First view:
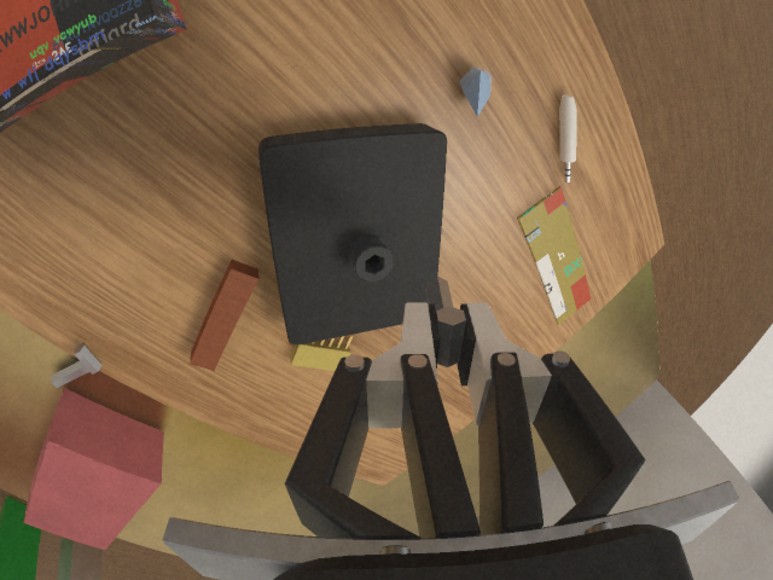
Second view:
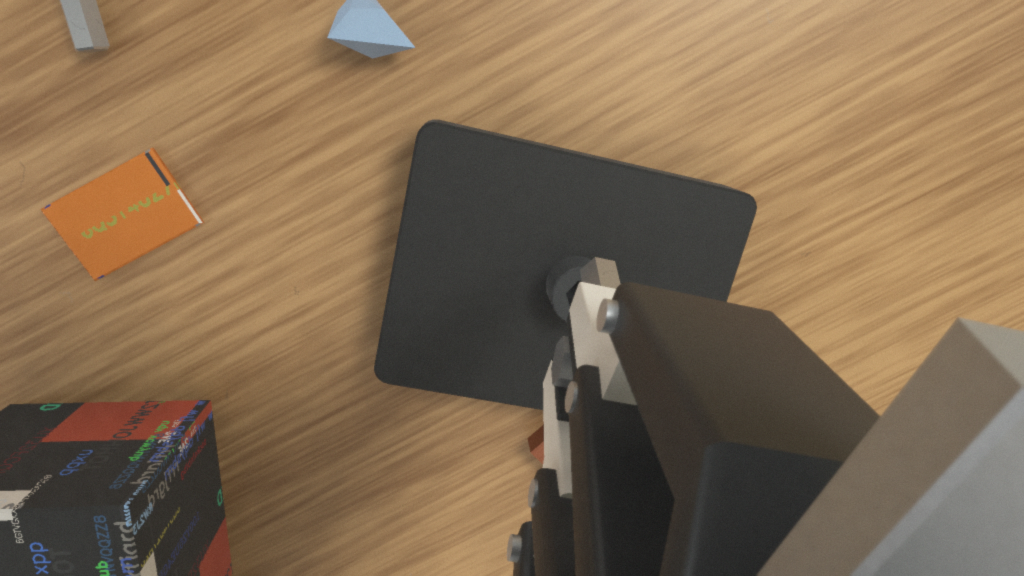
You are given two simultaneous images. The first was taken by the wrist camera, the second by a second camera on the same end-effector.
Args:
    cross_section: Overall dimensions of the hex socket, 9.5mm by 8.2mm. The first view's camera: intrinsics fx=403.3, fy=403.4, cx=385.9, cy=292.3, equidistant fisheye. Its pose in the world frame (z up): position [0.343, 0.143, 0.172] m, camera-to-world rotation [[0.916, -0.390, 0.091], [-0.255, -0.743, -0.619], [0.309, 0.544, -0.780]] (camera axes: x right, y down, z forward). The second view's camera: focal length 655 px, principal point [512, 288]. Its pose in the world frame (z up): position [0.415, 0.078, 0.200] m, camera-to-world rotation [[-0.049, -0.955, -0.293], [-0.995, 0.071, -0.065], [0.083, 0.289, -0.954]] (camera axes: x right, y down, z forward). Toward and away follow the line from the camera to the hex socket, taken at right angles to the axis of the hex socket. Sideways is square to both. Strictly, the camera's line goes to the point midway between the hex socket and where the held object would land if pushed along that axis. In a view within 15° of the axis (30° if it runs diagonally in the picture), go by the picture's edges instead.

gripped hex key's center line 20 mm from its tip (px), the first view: [442, 318]
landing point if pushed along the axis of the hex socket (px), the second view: [575, 242]
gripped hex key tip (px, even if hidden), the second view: [599, 272]
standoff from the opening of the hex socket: 30.4 mm
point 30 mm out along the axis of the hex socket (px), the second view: [606, 336]
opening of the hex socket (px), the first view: [374, 264]
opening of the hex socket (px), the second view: [582, 296]
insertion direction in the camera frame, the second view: [-0.08, -0.29, 0.95]
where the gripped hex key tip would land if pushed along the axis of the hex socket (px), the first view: [407, 247]
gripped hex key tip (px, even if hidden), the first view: [436, 285]
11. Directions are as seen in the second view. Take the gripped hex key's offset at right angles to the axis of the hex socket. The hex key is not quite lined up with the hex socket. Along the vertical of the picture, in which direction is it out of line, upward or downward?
Upward
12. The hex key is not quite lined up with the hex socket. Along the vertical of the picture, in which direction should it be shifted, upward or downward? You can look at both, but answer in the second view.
Downward
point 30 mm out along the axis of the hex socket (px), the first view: [398, 304]
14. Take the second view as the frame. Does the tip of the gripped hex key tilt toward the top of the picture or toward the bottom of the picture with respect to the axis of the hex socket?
up
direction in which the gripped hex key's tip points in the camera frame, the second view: [0.00, -0.56, 0.83]
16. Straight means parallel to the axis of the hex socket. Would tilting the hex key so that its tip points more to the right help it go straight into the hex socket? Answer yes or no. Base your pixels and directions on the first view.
no
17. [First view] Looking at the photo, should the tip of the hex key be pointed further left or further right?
It should be pointed further left.
